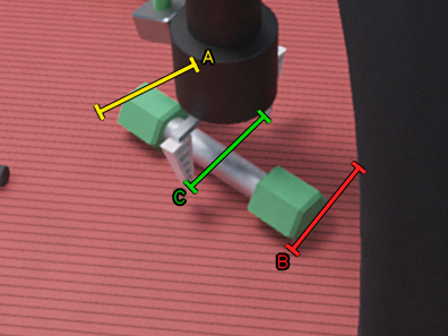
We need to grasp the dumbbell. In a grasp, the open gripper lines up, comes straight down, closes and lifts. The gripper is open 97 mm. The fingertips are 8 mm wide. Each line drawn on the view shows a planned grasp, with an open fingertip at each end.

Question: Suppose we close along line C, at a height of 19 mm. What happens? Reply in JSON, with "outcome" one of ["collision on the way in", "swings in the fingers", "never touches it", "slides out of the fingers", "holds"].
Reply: {"outcome": "holds"}
